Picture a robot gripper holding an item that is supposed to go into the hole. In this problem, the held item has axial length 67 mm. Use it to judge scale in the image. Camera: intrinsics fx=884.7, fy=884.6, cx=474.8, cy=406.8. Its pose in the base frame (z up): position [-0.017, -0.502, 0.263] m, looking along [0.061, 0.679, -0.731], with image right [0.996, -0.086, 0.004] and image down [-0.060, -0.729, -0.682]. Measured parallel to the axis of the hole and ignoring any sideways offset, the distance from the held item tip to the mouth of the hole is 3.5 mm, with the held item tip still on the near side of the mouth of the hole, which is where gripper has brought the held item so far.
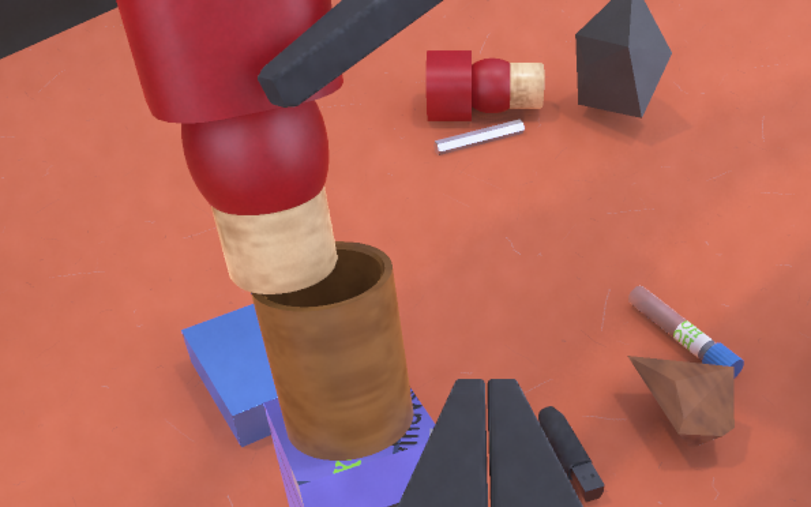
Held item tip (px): (284, 268)
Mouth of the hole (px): (321, 274)
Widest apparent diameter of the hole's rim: 121 px
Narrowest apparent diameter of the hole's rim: 56 px
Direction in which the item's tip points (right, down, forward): [0.07, 0.80, 0.60]
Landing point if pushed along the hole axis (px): (287, 281)
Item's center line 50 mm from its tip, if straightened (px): (233, 43)
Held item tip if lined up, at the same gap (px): (318, 260)
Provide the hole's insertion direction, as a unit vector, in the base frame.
[0.06, -0.18, -0.98]
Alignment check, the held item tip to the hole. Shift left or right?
Right
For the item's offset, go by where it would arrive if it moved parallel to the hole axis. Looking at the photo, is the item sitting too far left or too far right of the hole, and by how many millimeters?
Too far left, 8.1 mm
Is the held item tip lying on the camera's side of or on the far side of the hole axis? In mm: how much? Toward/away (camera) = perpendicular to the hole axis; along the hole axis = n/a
Camera's side, 0.7 mm
